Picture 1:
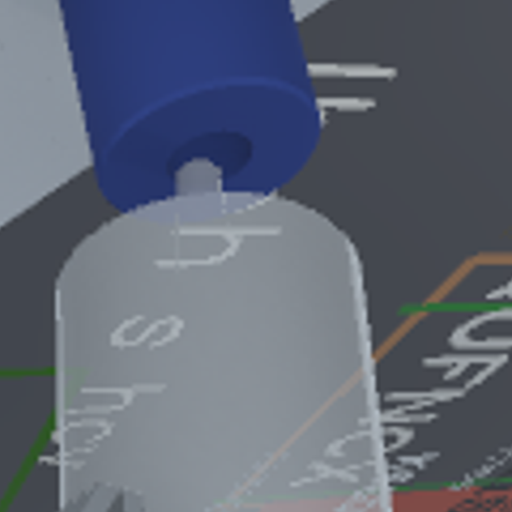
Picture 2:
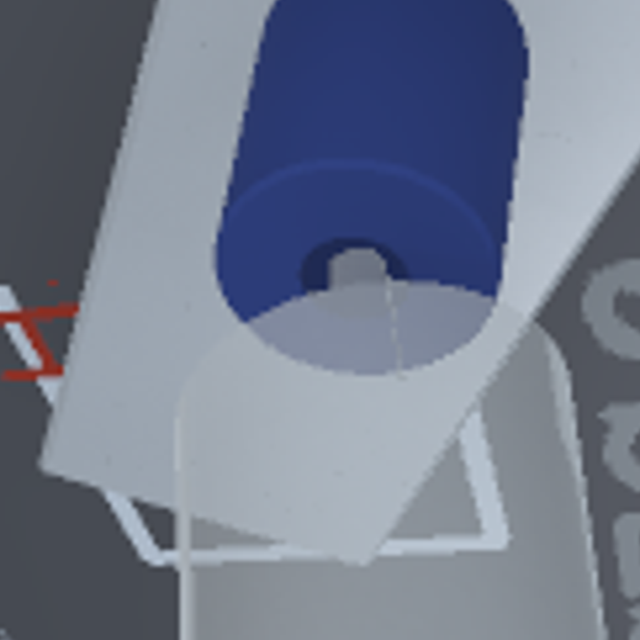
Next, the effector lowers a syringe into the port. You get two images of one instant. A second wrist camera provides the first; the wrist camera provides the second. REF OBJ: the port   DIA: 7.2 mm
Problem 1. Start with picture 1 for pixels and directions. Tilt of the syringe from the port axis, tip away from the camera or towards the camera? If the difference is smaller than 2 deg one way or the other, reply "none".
away
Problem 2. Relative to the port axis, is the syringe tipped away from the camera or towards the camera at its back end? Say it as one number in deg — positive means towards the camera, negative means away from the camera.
9
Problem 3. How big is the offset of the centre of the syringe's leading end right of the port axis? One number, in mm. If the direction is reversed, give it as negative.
-1.2
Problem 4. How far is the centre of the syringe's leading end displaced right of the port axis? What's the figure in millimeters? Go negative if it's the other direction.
-1.2
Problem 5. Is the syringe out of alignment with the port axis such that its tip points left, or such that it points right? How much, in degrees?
7 deg right
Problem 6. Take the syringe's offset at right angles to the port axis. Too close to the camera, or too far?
Too far.
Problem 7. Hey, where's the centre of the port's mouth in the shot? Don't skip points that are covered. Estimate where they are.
(209, 159)
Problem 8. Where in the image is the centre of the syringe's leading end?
(198, 175)
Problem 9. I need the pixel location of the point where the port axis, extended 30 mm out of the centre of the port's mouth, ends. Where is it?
(290, 500)
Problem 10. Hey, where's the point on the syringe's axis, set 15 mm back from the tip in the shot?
(209, 328)
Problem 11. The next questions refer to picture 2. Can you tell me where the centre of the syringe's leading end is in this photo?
(357, 269)
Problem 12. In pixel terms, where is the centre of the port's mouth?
(354, 279)
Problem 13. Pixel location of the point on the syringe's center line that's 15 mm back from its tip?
(373, 464)
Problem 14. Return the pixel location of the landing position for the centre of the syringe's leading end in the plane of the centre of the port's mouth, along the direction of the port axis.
(358, 263)
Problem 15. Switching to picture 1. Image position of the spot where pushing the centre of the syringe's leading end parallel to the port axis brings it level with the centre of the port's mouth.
(196, 170)
